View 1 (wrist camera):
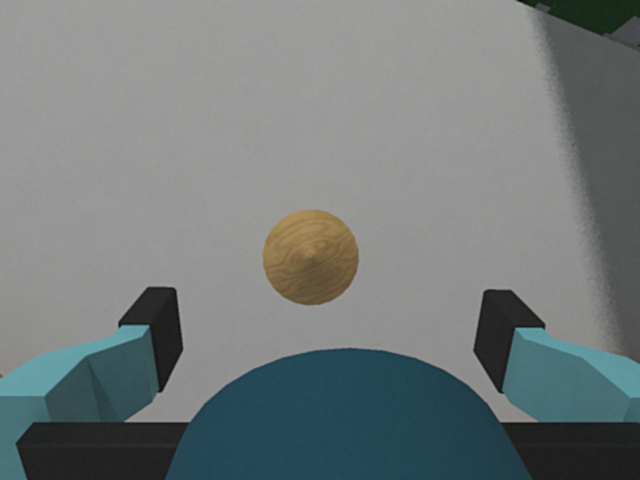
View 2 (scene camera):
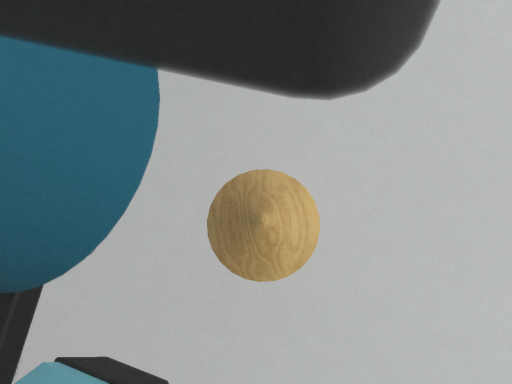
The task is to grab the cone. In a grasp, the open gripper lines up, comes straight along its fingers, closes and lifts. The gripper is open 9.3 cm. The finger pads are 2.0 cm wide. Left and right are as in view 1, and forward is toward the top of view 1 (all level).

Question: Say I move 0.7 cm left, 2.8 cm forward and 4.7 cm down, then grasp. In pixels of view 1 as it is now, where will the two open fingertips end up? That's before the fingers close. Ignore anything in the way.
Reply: (200, 240) and (415, 242)

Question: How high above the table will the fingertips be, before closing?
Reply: 0.9 cm

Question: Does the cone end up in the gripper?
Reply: No.

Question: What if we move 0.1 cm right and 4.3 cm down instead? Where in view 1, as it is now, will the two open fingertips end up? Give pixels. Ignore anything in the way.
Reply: (215, 308) and (437, 309)
